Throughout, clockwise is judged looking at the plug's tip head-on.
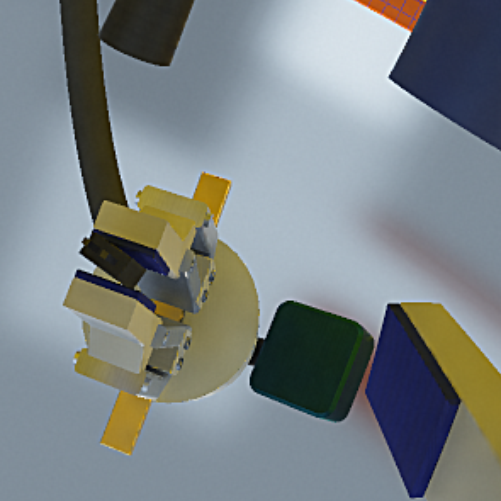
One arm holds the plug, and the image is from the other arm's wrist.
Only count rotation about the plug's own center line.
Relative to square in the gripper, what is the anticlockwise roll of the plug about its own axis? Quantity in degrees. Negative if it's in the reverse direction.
-15.7
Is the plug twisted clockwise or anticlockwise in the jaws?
Clockwise
